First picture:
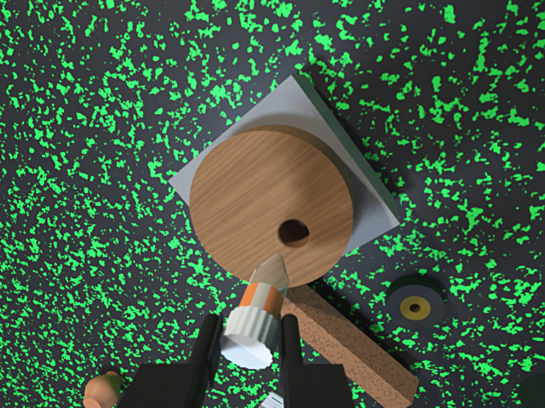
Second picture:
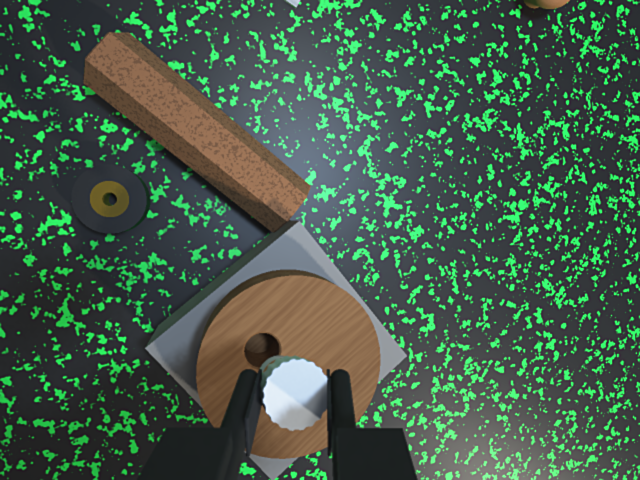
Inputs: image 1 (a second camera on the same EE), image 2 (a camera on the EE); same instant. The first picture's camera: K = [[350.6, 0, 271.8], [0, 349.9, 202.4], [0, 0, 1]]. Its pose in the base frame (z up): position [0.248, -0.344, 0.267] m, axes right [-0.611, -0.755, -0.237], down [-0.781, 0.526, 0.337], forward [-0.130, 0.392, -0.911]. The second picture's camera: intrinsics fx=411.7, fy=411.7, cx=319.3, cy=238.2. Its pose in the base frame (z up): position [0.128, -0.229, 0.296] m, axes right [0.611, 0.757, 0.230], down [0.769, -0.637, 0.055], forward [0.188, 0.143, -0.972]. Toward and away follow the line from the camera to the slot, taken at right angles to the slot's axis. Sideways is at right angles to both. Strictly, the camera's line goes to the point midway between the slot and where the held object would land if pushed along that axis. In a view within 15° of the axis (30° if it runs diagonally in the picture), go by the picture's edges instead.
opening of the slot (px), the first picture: x=293, y=234
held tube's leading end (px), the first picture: x=278, y=256
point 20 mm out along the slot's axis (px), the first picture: x=287, y=249
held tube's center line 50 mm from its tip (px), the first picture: x=250, y=336
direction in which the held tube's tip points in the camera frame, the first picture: [0.25, -0.55, 0.80]
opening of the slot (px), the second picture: x=262, y=350
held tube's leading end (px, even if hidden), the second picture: x=273, y=372
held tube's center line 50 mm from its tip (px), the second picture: x=293, y=390
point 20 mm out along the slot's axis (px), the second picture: x=266, y=363
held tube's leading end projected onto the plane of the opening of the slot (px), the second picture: x=266, y=351
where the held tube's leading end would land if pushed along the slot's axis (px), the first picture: x=289, y=232
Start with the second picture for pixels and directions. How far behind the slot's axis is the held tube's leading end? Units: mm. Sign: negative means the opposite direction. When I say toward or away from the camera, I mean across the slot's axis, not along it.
1.5
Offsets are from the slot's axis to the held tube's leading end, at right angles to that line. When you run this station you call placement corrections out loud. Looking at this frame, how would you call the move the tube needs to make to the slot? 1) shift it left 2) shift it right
1
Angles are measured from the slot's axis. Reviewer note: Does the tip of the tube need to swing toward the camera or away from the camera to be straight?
The tip needs to swing 13° toward the camera.
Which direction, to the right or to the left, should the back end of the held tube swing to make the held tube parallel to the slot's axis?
left
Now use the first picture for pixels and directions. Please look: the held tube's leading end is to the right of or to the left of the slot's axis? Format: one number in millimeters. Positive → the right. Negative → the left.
-2.6
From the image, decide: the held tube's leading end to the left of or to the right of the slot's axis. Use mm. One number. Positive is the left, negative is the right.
2.6
